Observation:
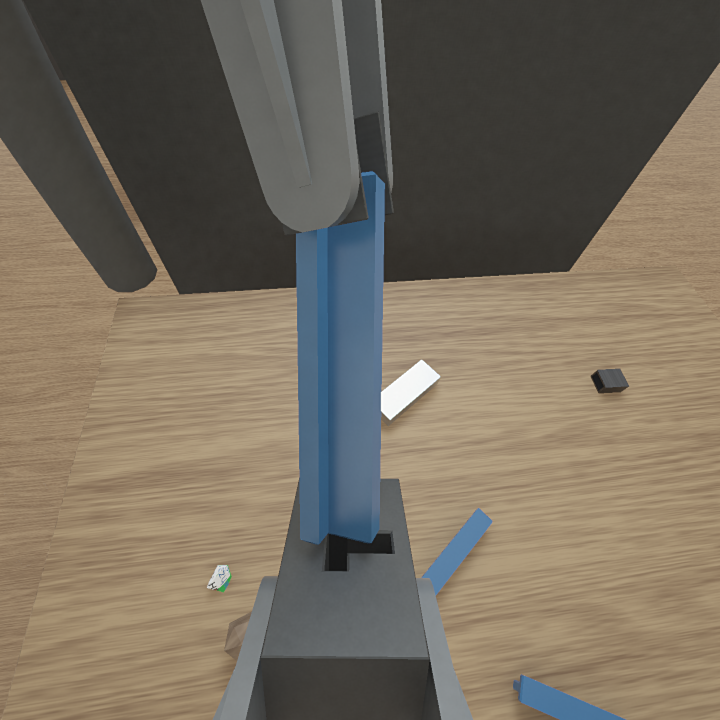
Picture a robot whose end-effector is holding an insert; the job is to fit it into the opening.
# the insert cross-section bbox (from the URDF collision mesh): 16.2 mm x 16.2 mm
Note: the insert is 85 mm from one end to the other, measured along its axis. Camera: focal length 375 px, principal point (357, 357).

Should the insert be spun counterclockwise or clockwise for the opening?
Counterclockwise
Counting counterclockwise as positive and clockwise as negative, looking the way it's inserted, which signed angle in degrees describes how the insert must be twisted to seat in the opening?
22.1°
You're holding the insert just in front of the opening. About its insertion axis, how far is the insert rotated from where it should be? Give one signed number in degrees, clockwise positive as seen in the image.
+22.1°
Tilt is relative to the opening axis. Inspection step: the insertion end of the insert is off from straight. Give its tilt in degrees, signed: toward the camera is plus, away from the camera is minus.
12.9°
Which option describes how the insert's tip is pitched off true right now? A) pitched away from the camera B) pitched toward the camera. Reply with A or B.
B
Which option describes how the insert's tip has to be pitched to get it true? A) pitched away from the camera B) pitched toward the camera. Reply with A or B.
A
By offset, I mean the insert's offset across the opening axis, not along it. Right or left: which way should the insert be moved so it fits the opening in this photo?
right
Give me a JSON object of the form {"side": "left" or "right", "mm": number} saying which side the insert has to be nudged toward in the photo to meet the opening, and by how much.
{"side": "right", "mm": 3.7}
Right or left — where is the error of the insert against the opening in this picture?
Left
